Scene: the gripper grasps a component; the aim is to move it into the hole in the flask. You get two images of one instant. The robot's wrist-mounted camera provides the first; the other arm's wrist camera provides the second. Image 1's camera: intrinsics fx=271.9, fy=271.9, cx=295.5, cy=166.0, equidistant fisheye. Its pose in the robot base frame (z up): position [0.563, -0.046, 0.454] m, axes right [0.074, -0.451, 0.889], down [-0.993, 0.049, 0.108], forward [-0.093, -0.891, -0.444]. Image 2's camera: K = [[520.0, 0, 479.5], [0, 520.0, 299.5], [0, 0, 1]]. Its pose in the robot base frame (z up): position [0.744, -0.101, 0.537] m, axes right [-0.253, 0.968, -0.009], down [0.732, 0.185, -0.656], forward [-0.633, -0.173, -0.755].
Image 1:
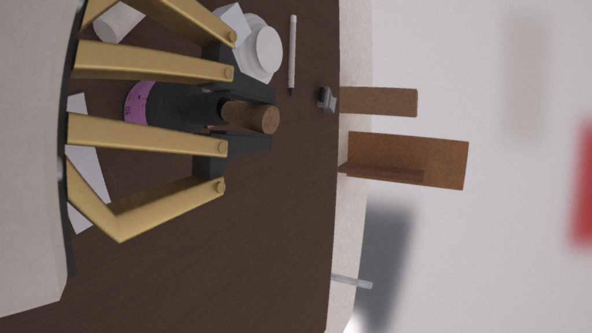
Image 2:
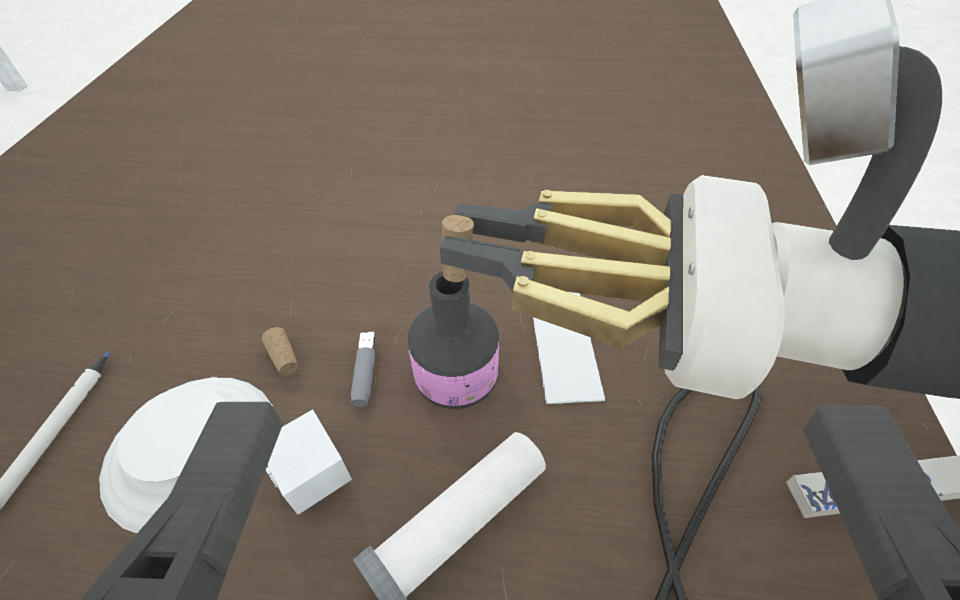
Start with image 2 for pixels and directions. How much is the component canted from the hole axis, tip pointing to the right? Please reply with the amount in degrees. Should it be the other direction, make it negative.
-6

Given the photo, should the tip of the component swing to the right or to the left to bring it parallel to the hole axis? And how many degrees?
Right, 6°
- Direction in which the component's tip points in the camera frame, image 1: [-0.84, -0.27, 0.46]

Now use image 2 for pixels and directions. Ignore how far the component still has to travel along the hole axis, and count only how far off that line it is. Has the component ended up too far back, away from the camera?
Yes
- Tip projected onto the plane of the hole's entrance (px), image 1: (221, 111)

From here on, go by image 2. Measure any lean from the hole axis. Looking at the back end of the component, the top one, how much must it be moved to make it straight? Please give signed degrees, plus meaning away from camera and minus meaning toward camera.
-8°

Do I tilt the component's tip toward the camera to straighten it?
No.
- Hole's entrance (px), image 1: (224, 108)
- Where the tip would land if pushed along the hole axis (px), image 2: (455, 282)
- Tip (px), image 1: (228, 111)
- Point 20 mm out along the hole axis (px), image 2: (446, 255)
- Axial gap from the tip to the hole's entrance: 5.4 mm
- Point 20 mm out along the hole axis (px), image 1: (253, 107)
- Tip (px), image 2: (454, 274)
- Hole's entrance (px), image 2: (449, 284)
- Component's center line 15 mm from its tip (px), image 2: (456, 249)
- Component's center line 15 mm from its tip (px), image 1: (248, 115)

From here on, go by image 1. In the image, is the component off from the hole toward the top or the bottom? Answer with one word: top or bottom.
bottom

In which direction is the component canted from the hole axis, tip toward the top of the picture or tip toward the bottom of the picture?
Up

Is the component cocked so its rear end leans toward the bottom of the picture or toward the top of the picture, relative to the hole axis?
Down
